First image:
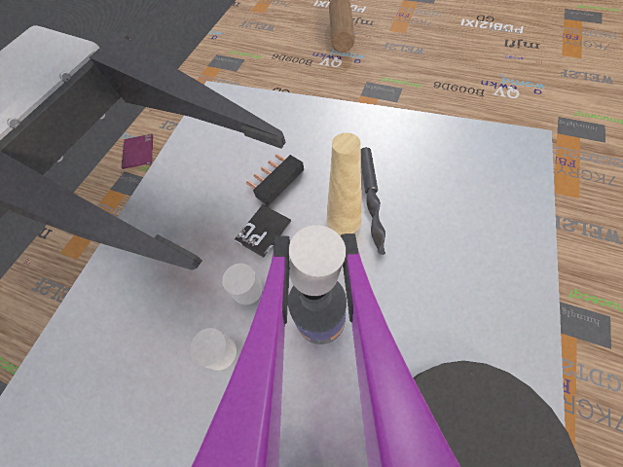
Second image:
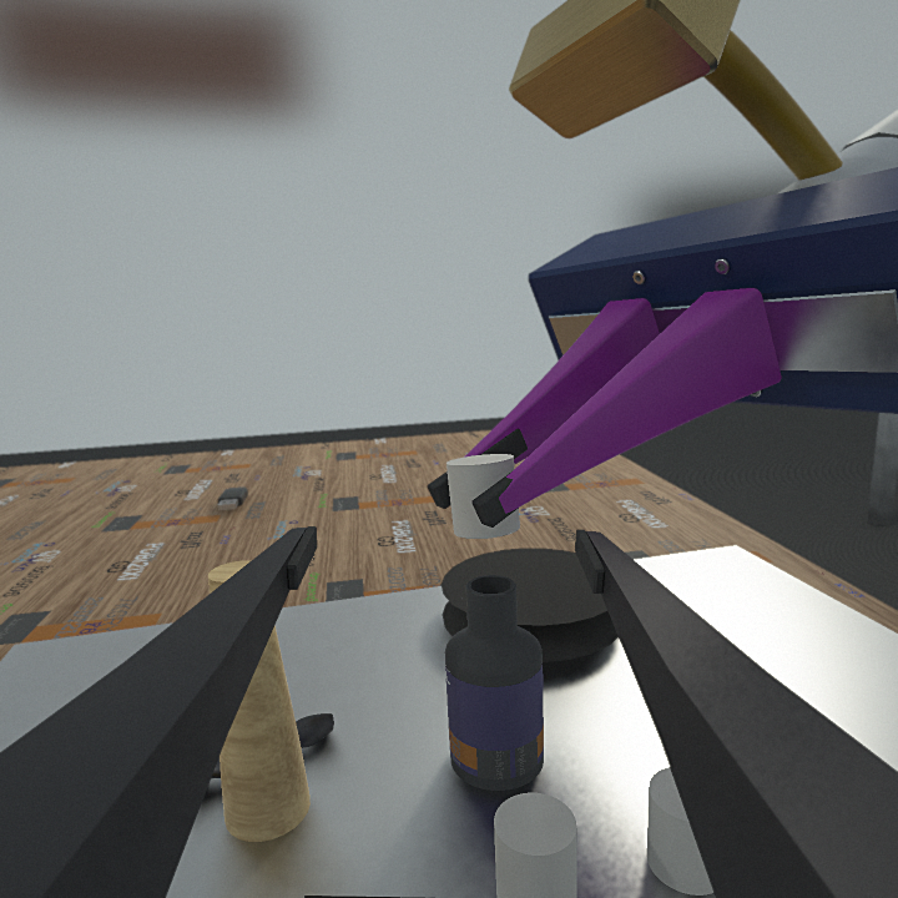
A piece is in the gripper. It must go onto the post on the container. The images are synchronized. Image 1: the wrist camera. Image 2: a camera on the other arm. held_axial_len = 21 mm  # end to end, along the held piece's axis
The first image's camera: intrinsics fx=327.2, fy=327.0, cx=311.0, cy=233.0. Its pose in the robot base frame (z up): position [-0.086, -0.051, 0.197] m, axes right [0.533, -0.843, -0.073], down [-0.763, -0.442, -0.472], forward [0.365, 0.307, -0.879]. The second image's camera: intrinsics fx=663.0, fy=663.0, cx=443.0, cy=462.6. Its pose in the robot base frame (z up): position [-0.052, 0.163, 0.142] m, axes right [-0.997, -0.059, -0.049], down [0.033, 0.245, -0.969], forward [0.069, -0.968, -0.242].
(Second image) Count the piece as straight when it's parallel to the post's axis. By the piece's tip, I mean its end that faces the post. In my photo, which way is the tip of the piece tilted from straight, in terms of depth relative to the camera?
Toward the camera
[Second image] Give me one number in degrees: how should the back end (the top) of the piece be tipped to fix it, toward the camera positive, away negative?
+6°
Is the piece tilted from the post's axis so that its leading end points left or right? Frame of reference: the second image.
right
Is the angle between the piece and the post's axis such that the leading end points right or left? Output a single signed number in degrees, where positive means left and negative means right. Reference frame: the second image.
-4
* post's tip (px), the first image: x=314, y=286
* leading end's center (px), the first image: x=314, y=272
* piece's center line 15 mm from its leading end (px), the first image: x=316, y=256
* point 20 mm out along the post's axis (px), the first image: x=310, y=269
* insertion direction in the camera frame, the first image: [0.07, 0.47, 0.88]
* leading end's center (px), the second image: x=487, y=530
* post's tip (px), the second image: x=491, y=584
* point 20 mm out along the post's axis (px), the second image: x=488, y=520
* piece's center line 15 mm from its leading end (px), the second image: x=481, y=479
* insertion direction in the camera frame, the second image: [0.05, 0.97, 0.24]
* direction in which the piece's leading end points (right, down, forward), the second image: [0.11, 0.98, 0.14]
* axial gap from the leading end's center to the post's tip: 16.8 mm
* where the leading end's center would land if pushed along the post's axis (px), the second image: x=488, y=583
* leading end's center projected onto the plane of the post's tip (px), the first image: x=316, y=286
